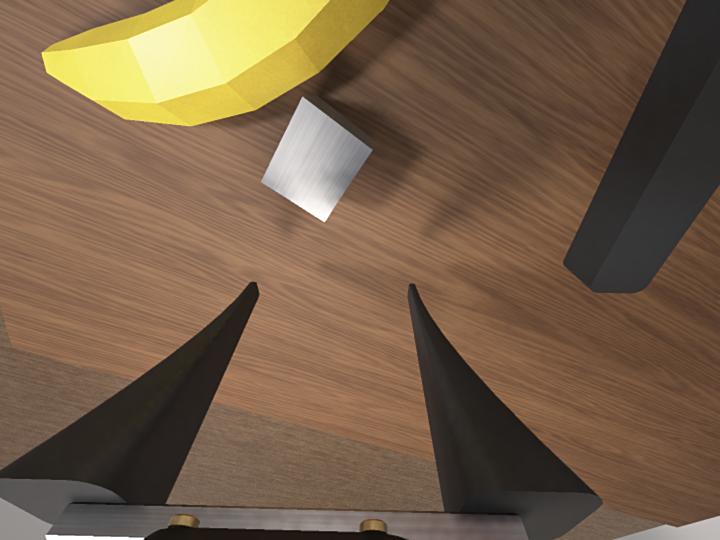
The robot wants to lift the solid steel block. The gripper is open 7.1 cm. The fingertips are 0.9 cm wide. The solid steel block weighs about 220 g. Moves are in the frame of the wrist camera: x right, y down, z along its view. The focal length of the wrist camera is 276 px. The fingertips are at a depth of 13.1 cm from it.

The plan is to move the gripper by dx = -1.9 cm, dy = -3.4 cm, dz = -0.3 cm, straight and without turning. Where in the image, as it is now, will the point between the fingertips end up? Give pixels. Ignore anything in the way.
(290, 216)

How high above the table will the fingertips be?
1.7 cm

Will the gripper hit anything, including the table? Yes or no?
No

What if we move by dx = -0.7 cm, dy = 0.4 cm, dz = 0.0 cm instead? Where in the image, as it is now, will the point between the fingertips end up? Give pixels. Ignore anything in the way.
(317, 298)

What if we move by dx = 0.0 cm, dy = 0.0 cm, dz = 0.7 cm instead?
(334, 288)

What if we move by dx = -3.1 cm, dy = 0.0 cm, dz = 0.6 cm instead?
(271, 288)

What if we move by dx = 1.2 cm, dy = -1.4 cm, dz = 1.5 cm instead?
(358, 260)

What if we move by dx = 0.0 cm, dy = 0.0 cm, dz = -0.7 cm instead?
(331, 290)

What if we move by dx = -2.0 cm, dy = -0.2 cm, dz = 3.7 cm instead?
(306, 282)

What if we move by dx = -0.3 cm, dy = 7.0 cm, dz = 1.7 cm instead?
(329, 417)
